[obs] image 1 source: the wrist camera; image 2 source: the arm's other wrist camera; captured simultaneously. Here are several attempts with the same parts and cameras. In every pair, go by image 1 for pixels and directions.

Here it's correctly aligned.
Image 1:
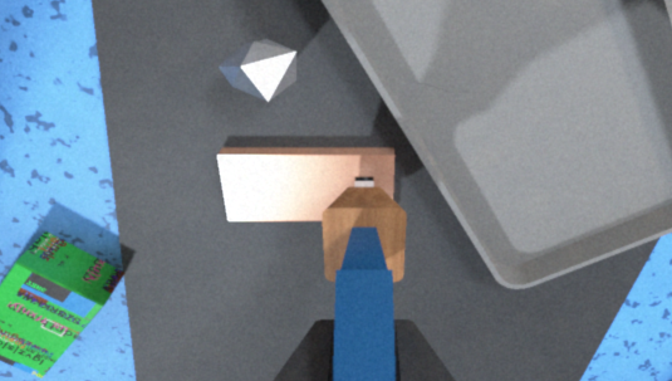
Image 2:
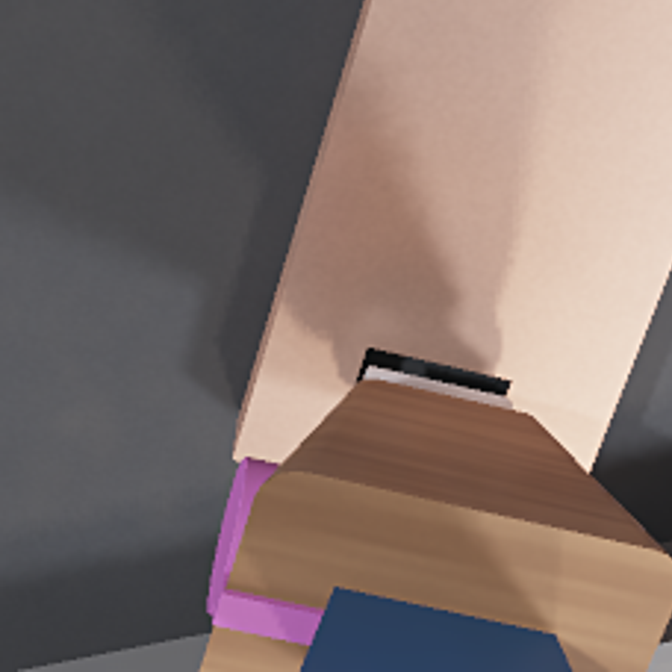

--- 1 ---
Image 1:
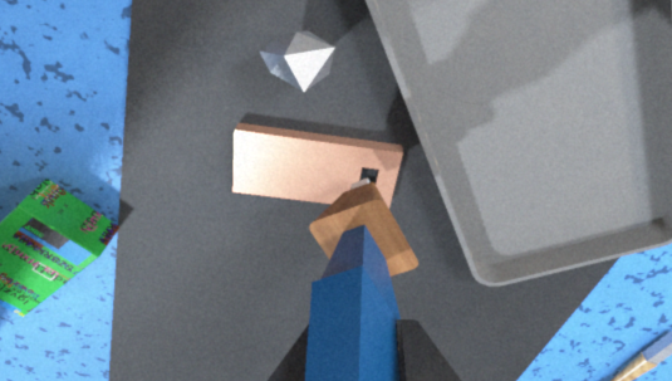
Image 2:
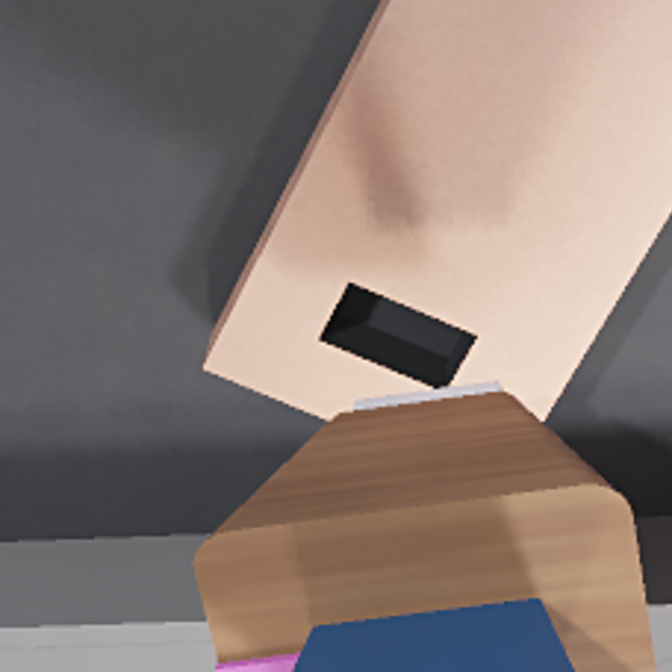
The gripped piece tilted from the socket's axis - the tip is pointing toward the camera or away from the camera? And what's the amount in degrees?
away, 2°

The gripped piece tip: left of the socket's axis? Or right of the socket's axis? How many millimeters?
left, 0.7 mm

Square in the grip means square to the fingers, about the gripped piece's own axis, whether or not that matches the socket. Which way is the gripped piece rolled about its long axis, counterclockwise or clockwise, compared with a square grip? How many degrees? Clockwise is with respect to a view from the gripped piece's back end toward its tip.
counterclockwise, 25°
